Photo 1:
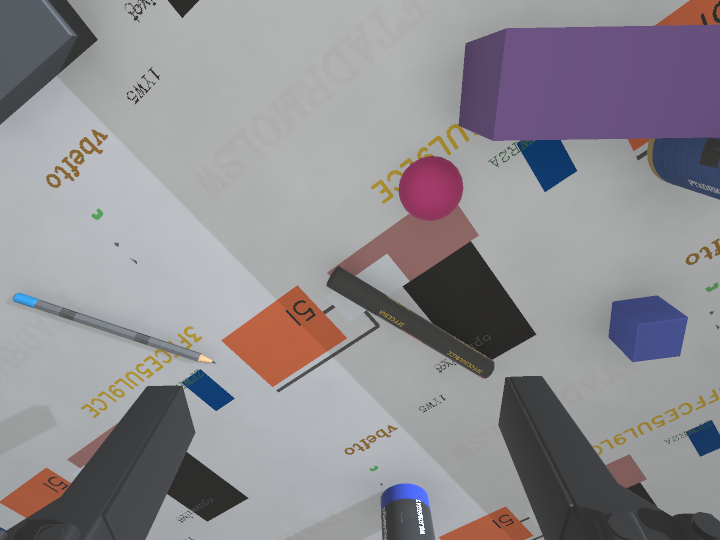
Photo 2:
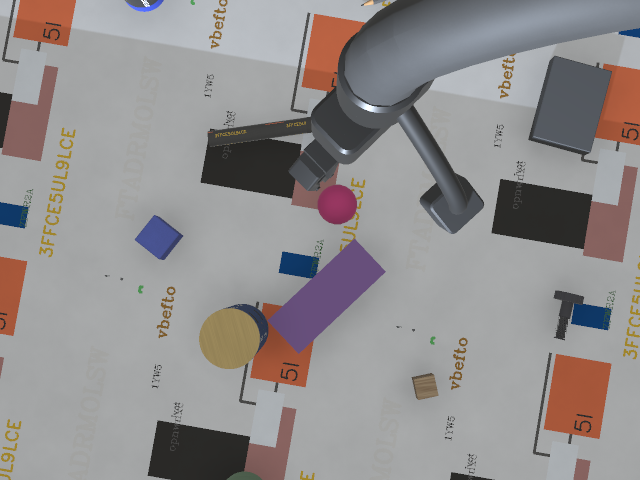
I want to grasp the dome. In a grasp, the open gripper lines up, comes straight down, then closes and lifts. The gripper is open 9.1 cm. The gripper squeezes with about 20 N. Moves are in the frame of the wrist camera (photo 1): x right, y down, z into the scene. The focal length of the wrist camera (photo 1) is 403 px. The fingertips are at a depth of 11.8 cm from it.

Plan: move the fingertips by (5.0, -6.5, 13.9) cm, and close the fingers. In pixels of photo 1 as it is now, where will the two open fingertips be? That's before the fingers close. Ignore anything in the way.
(360, 232) and (503, 228)

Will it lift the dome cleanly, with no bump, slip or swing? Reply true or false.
false

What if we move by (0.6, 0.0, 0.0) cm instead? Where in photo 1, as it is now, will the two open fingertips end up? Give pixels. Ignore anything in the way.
(209, 409) and (521, 401)

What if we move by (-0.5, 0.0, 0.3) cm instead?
(177, 406) and (482, 398)

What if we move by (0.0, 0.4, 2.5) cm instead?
(219, 395) and (476, 388)
